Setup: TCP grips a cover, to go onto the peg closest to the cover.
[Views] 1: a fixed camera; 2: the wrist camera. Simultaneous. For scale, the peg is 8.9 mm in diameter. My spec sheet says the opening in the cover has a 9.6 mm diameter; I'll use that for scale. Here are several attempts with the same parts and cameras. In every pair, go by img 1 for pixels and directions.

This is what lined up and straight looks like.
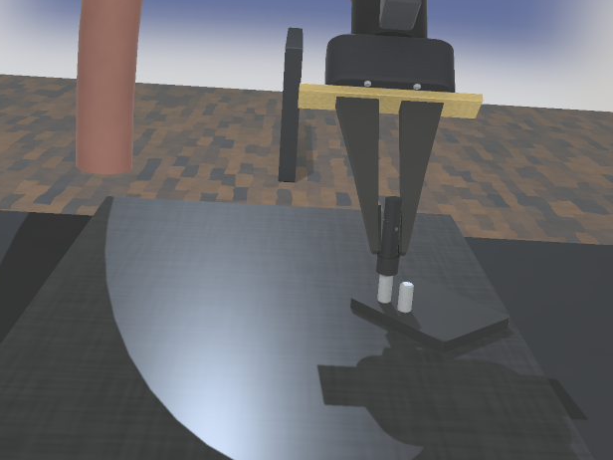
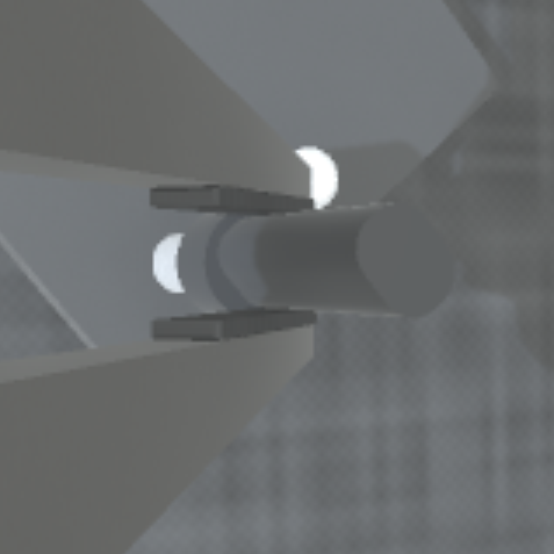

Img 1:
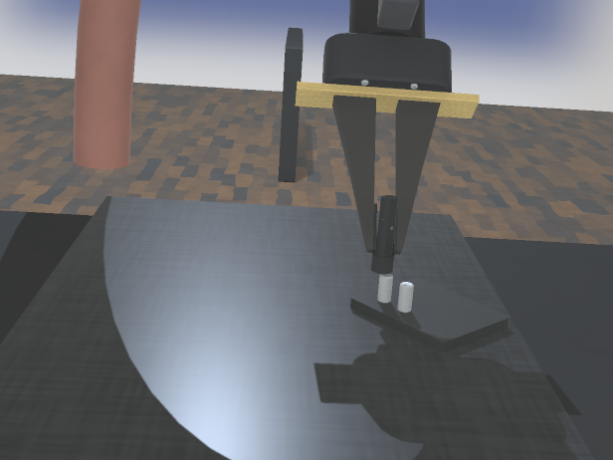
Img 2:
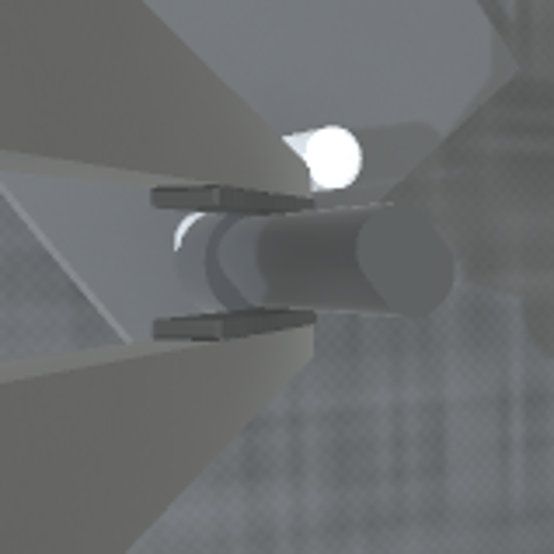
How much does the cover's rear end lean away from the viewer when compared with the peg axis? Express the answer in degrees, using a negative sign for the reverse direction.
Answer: 0
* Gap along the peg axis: 1.9 mm

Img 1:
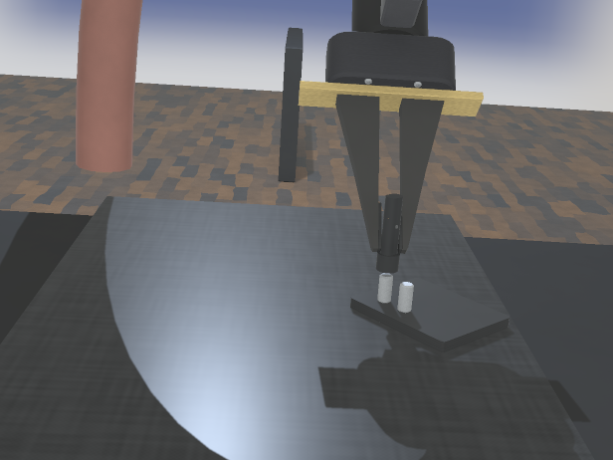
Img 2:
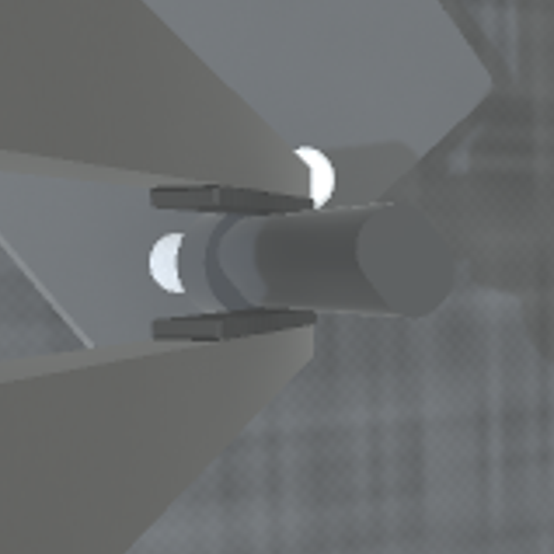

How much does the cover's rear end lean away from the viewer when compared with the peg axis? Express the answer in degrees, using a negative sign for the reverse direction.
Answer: 0
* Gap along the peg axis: 3.8 mm

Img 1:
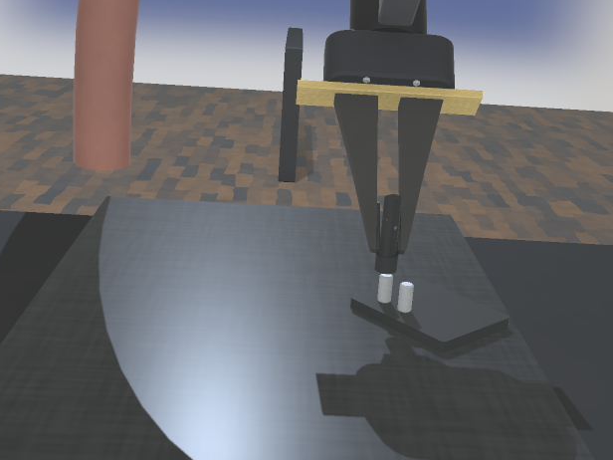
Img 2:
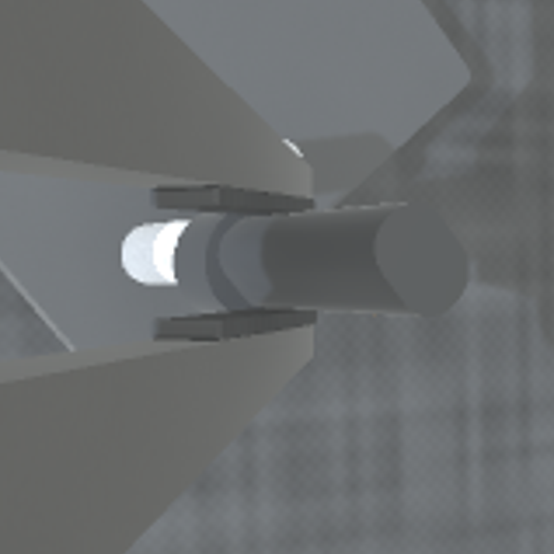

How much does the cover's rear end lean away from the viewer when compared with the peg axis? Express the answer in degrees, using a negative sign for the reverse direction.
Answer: -3
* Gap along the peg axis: 5.0 mm

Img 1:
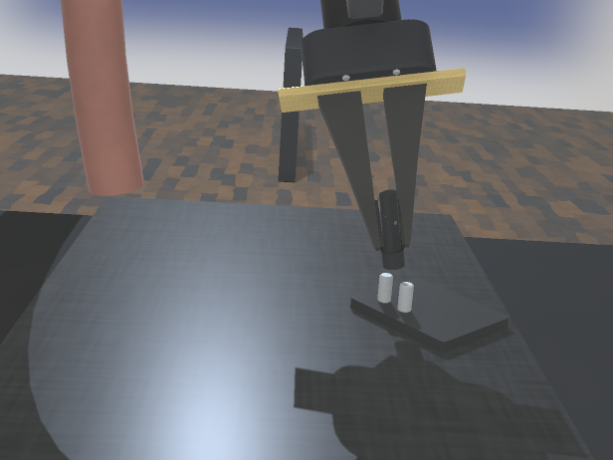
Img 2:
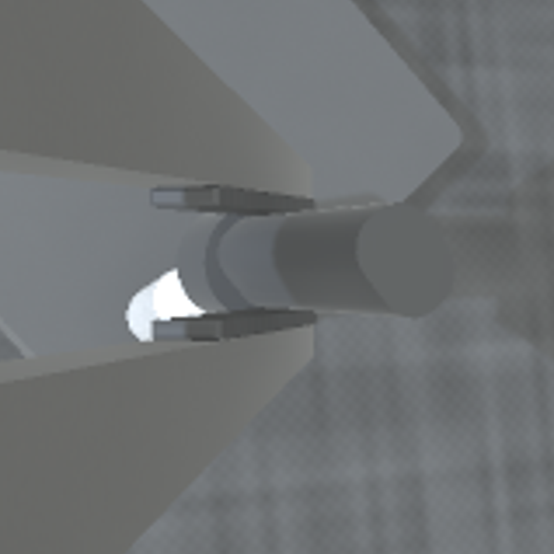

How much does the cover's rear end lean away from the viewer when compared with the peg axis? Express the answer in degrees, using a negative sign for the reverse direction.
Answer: -4
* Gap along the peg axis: 8.2 mm

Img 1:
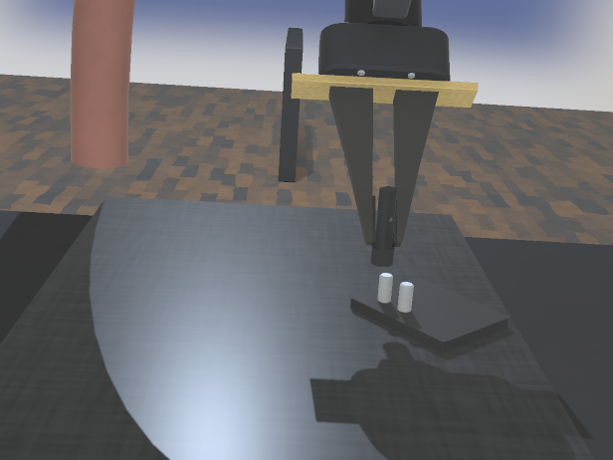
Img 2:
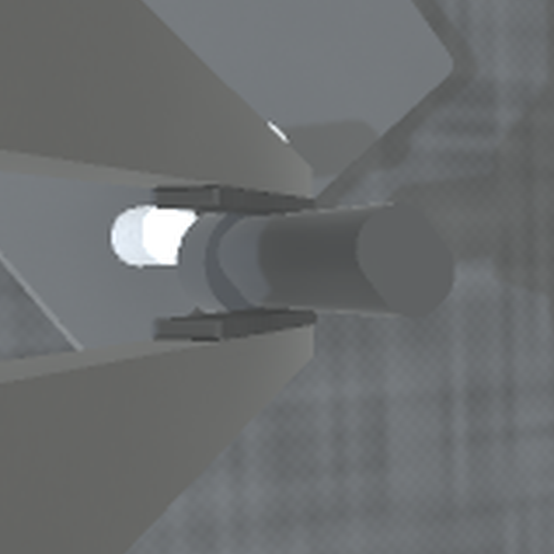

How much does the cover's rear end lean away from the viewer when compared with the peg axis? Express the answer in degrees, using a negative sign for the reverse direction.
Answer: 0
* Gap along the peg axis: 9.7 mm
